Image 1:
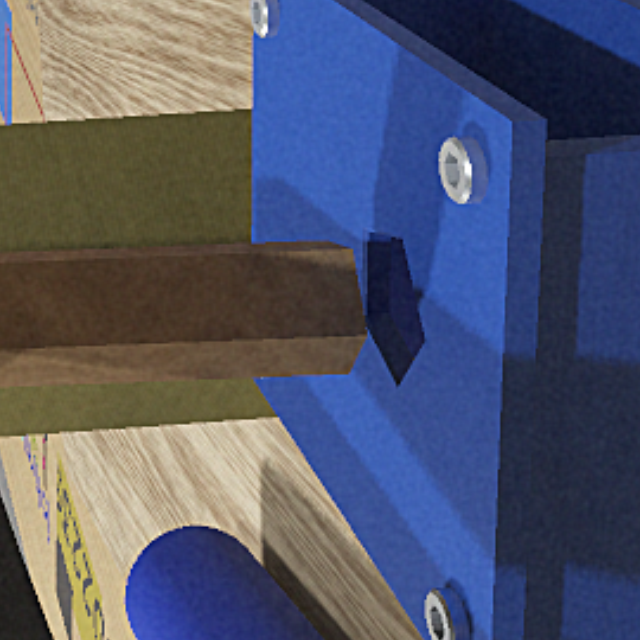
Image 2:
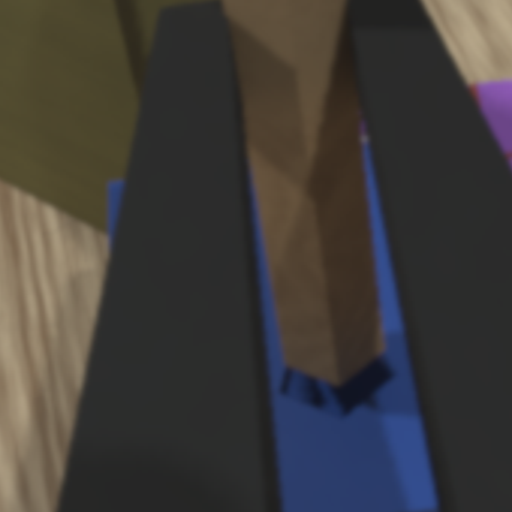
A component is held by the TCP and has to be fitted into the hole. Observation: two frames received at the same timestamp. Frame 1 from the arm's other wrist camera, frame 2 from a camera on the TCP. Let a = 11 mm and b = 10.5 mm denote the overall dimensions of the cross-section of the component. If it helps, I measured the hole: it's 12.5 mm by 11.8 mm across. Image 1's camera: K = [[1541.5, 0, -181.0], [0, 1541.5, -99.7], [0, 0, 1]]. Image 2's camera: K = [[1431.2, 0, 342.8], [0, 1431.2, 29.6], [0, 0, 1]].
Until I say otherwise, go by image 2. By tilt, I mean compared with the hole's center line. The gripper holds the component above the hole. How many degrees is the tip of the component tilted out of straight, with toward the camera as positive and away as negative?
+3°
